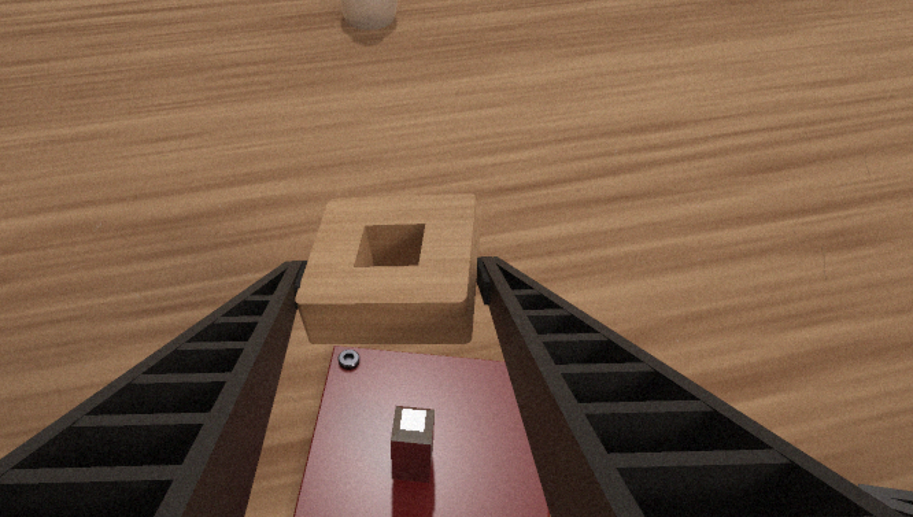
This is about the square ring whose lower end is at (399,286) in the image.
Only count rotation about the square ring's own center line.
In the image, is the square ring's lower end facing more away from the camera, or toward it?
Away
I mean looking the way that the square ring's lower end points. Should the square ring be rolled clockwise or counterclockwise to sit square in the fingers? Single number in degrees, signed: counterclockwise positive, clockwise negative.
9
